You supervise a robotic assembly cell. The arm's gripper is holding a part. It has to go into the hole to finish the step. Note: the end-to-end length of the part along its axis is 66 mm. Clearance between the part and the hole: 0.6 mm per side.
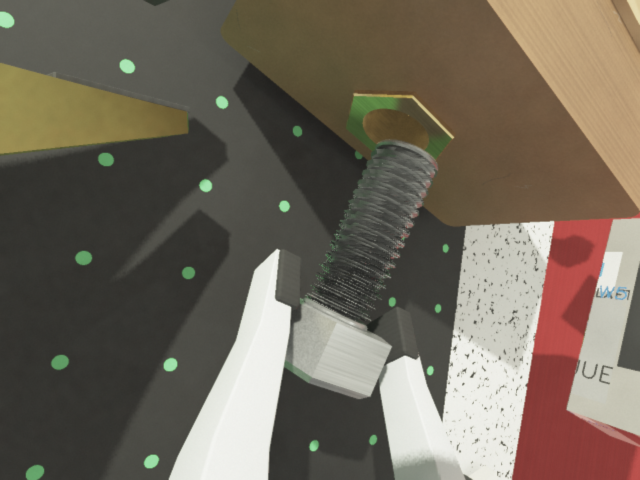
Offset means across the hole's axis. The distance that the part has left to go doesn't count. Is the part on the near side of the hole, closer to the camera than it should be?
Yes
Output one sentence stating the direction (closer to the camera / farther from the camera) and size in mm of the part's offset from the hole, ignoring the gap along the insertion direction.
The part is 2.7 mm closer to the camera.
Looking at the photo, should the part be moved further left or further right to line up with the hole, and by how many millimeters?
Further left, 6.1 mm
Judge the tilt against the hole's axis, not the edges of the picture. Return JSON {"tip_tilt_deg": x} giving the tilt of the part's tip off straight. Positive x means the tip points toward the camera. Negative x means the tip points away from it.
{"tip_tilt_deg": 8}
